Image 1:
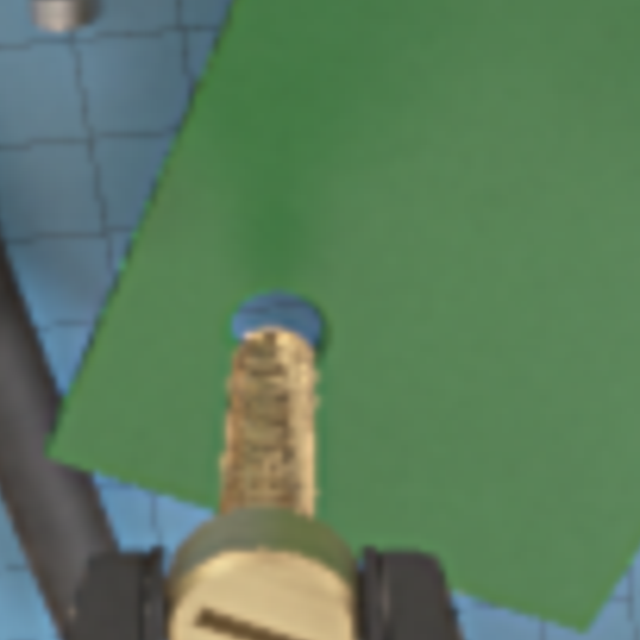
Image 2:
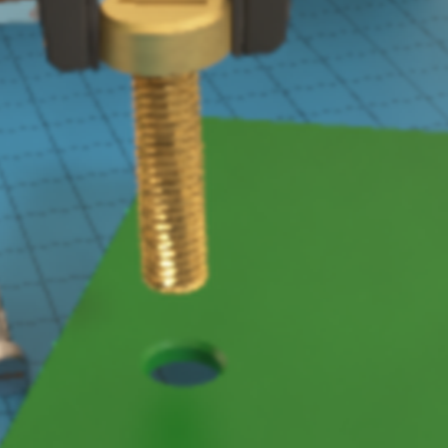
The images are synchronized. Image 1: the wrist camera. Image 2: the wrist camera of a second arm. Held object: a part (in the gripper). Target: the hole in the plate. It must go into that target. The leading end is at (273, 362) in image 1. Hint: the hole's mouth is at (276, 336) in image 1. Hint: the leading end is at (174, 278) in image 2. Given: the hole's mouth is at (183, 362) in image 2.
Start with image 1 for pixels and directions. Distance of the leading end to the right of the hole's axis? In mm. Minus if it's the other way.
-0.3
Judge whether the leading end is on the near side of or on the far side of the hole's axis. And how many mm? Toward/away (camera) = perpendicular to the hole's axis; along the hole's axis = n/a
3.6 mm to the near side
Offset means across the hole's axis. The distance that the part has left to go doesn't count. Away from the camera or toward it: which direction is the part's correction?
Away from the camera.
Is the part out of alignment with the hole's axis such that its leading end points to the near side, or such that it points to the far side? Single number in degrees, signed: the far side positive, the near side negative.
0
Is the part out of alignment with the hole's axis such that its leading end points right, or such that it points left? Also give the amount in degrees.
1° right
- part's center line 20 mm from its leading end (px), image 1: (268, 493)
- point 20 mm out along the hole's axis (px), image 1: (275, 454)
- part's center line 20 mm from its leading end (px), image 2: (168, 136)
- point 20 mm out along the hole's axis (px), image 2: (179, 224)
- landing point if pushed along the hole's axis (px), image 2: (176, 347)
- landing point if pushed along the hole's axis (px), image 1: (274, 306)
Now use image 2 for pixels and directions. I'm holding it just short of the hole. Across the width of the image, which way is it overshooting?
To the left.
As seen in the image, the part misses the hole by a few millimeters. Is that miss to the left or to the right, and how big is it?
To the left, 0.8 mm
